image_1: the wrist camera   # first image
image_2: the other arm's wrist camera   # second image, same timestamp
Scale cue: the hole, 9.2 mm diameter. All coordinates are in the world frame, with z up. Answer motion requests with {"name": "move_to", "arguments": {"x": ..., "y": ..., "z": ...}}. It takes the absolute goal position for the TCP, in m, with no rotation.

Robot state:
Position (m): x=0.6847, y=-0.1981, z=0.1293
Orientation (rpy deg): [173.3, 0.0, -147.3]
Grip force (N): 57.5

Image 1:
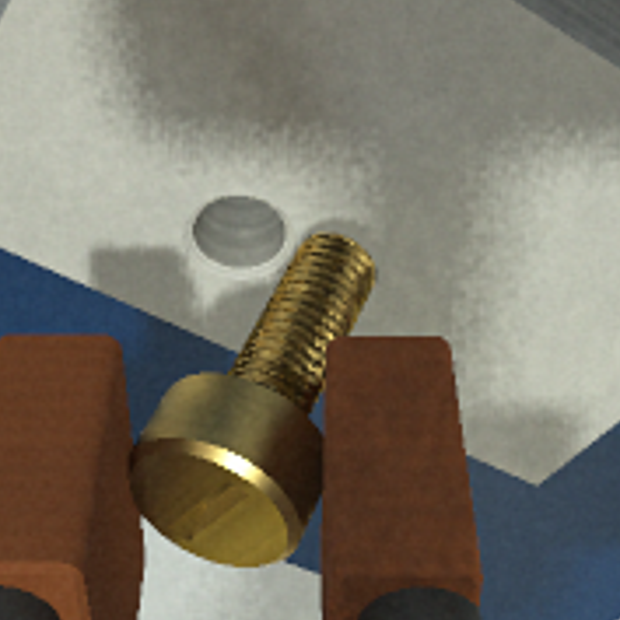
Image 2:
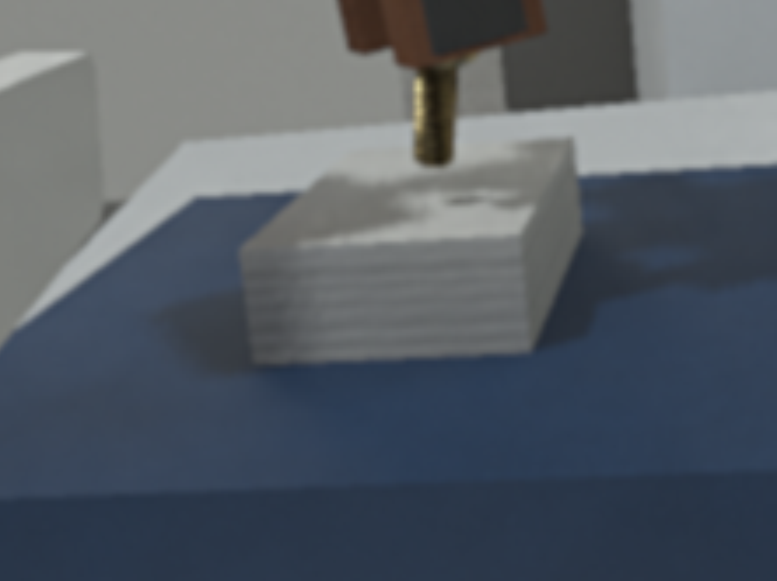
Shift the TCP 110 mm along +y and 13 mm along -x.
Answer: {"name": "move_to", "arguments": {"x": 0.6717, "y": -0.0881, "z": 0.1293}}
